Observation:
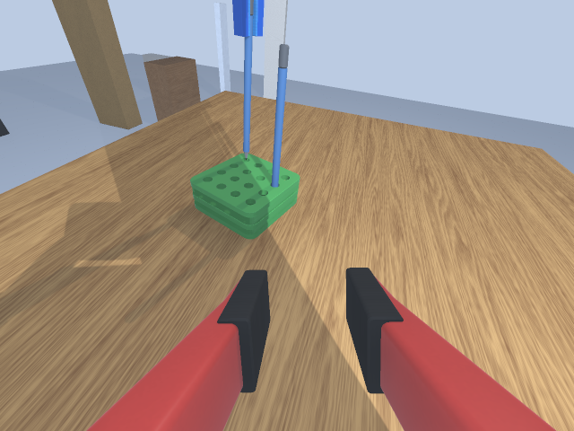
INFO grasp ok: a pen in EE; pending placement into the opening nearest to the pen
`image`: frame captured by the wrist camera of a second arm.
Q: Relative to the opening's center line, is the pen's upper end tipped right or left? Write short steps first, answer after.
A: Leading end at (246, 160)
50 mm back along its center line: (247, 116)
If it were straight, that would be at (245, 116)
The difference has a component of 1.6 px right
At about 0.98 px/mm, that's 1.6 / 0.98 = 1.6 mm
Its upper end leans asin(1.6 / 50) = 2° that way, so its leading end points left
So: Right
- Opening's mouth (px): (245, 159)
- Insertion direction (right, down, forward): [-0.09, 0.77, 0.63]
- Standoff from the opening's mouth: 0.2 mm
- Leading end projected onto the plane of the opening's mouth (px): (246, 160)
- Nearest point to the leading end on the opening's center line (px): (245, 159)
